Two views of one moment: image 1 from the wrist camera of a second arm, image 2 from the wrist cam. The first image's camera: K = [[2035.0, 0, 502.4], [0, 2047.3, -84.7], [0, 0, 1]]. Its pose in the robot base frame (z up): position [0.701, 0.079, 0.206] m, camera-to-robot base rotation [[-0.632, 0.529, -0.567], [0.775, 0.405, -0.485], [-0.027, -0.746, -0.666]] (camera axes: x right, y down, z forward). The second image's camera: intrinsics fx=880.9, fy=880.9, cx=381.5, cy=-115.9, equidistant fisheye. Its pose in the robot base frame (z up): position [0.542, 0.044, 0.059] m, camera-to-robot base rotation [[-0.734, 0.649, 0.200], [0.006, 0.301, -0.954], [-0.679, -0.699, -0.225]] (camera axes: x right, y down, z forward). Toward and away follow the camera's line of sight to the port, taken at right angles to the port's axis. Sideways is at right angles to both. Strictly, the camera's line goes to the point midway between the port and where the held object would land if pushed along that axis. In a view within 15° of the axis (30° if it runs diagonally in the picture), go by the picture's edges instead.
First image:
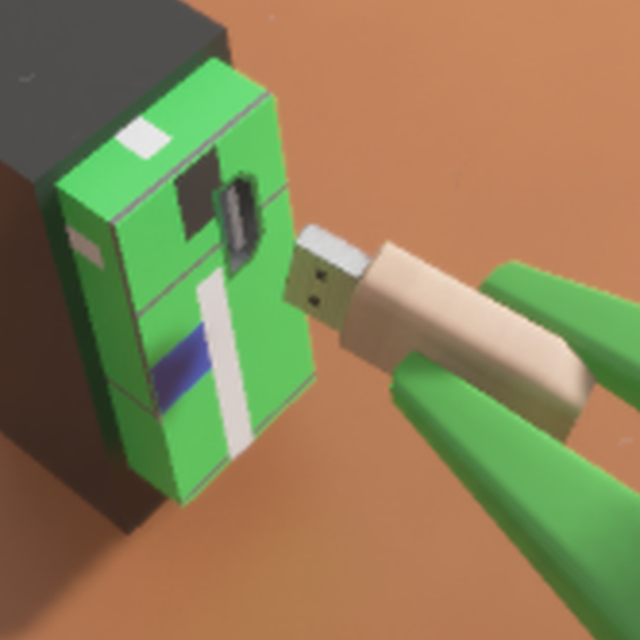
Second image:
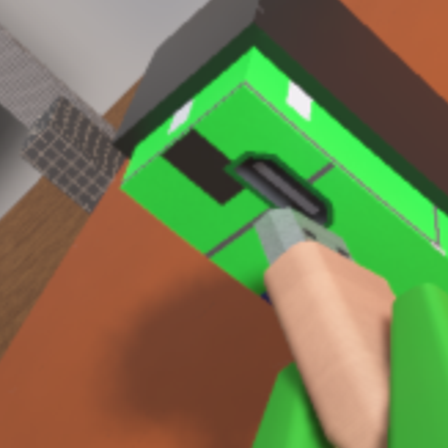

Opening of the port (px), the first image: (240, 220)
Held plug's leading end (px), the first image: (296, 257)
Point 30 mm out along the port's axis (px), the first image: (426, 346)
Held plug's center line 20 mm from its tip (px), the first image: (439, 338)
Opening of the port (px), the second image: (285, 192)
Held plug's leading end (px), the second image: (304, 233)
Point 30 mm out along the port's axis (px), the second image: (262, 356)
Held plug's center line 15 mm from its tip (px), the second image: (342, 314)
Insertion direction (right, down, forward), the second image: [-0.01, -0.30, 0.95]
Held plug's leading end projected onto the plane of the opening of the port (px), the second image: (308, 197)
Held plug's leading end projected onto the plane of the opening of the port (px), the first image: (251, 227)
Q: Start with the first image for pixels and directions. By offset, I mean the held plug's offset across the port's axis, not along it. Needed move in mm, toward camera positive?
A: 3 mm
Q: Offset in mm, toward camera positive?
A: -3 mm
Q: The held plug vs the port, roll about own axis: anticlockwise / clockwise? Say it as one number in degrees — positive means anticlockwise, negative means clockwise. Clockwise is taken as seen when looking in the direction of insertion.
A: 0
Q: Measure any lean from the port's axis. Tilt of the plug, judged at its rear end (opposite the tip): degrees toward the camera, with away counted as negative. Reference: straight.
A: -20°
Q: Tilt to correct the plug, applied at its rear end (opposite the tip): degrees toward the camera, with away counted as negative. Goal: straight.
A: 20°
